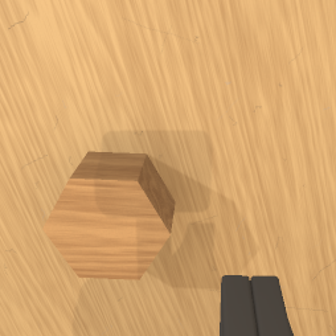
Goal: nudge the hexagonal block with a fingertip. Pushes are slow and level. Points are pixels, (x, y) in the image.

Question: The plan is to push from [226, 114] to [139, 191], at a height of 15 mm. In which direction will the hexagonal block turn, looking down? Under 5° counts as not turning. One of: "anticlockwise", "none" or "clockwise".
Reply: none
